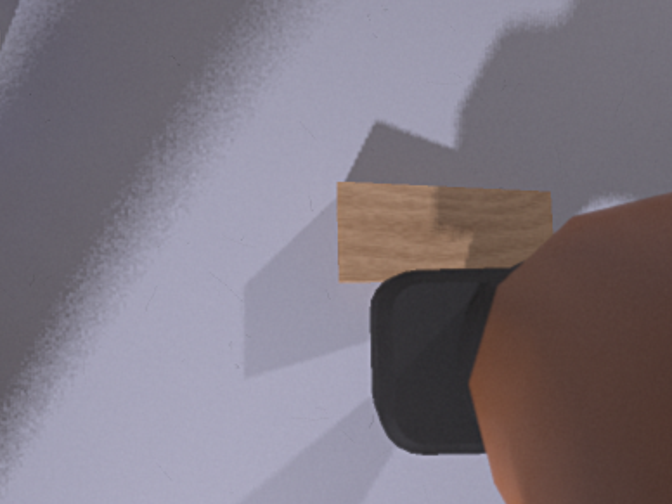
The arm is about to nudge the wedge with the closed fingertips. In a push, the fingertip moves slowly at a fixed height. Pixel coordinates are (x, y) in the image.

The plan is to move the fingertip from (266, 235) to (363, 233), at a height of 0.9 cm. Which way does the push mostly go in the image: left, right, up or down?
right

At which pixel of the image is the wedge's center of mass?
(418, 235)

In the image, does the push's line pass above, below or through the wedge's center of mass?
Through it

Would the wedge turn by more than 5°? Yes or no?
No
